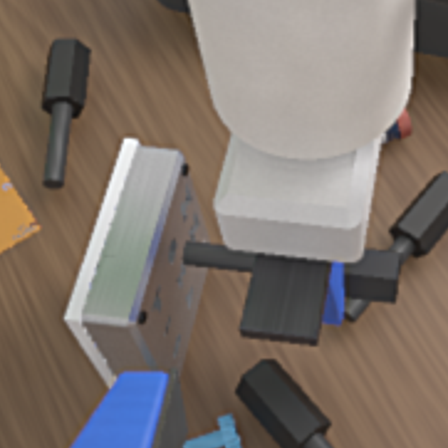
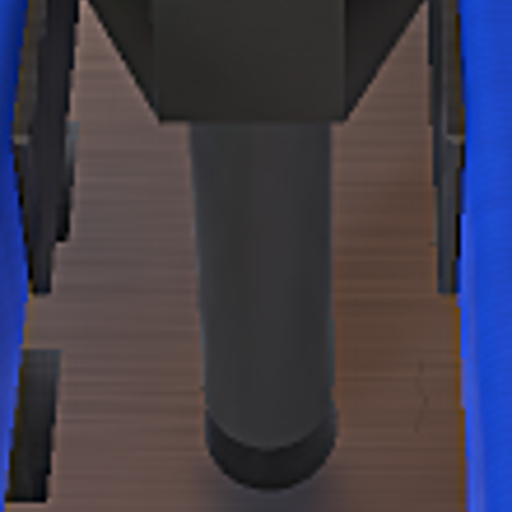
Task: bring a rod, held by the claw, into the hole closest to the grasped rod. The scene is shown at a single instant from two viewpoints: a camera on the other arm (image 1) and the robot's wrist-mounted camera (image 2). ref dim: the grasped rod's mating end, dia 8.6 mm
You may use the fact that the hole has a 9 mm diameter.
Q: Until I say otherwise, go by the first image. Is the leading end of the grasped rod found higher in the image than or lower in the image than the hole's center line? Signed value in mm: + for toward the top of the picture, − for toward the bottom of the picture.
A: 0
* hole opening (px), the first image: (172, 251)
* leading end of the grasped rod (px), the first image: (186, 252)
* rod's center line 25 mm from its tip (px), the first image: (257, 261)
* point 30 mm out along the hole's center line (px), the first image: (258, 261)
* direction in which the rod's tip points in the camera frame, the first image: [-0.99, -0.11, 0.06]
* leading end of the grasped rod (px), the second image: (268, 384)
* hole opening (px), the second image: (270, 423)
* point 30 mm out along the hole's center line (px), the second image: (263, 155)
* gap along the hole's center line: 5 mm
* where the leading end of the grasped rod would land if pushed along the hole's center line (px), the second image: (269, 422)
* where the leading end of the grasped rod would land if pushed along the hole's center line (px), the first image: (172, 251)
